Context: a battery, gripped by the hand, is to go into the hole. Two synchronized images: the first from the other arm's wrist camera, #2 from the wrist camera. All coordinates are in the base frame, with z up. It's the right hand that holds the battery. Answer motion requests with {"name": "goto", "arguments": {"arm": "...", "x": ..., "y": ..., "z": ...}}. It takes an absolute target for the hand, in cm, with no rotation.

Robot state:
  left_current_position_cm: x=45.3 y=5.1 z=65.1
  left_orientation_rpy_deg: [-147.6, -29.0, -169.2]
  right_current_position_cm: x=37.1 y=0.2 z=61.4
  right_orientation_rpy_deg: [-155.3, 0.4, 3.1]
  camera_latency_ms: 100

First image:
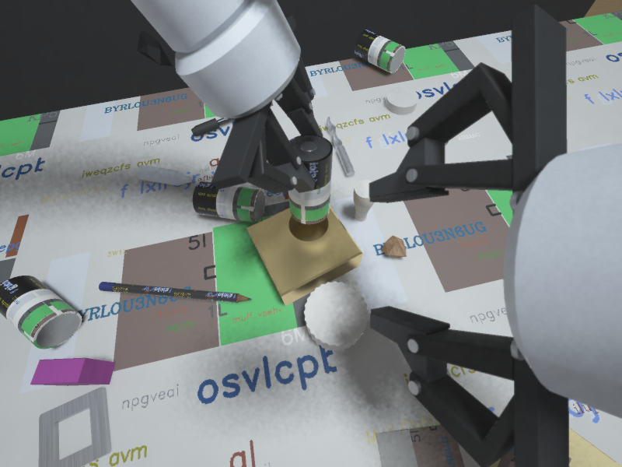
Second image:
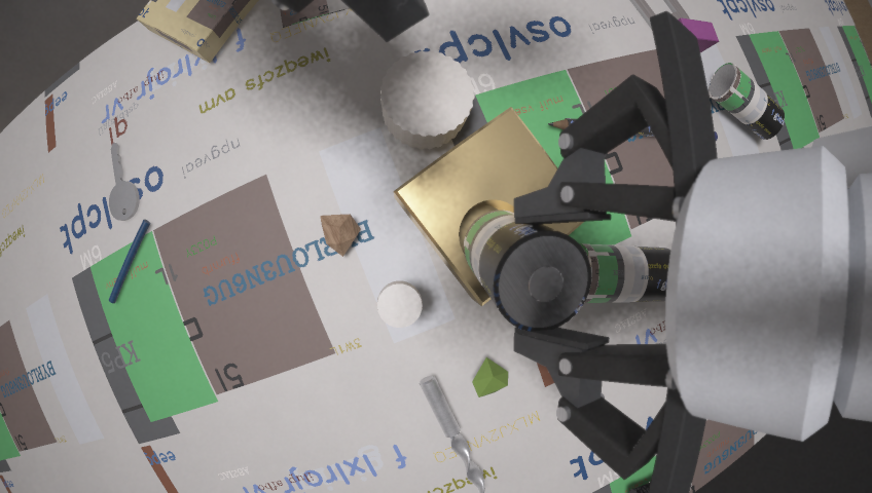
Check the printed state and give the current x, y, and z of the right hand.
x=37.1 y=0.2 z=61.4

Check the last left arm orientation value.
[-147.6, -29.0, -169.2]

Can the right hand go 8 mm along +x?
{"name": "goto", "arguments": {"arm": "right", "x": 37.9, "y": 0.2, "z": 61.4}}
